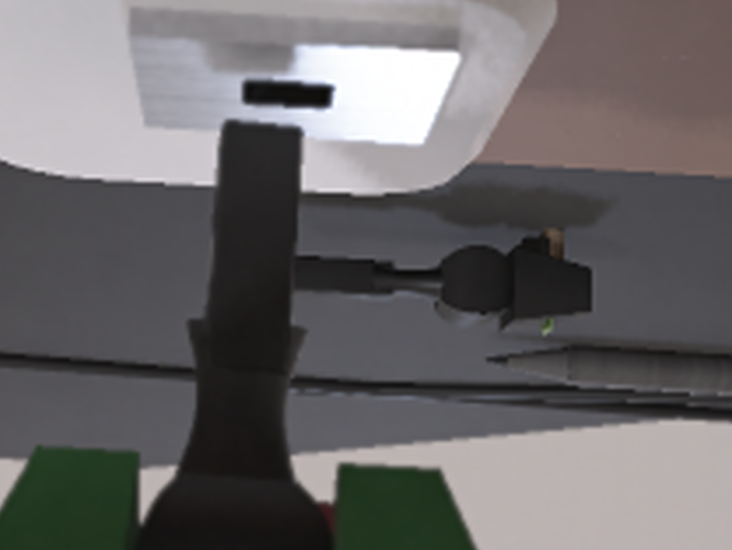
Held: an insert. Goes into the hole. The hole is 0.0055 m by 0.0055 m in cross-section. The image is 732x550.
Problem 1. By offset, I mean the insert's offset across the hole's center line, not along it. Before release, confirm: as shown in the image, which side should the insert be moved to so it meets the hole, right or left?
Right
